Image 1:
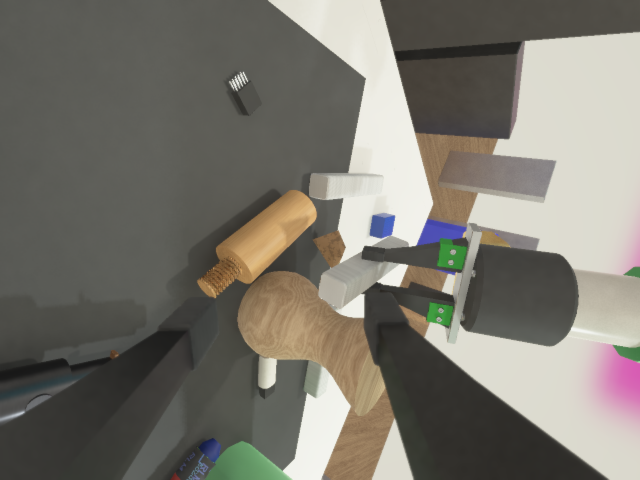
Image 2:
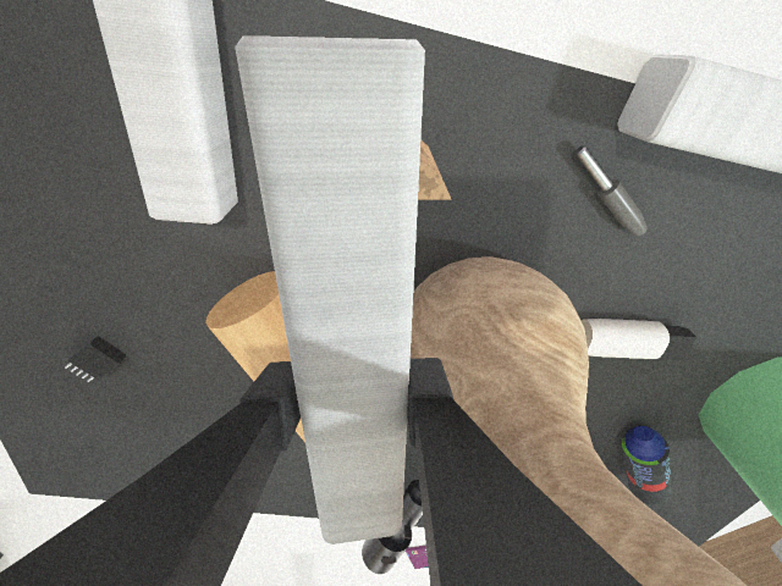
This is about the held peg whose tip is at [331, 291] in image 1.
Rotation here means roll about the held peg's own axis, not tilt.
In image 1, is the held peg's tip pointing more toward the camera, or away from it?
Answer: toward

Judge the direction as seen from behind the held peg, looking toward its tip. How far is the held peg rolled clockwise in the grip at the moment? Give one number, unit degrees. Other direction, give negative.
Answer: -7

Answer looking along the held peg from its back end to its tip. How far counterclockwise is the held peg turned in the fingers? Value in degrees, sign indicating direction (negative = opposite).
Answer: 7

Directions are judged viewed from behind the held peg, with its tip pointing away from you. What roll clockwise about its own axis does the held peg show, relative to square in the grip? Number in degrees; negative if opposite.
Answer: -7

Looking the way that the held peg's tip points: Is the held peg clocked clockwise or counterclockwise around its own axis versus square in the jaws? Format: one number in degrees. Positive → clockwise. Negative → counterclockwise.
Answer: -7

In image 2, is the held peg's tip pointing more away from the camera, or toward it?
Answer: away
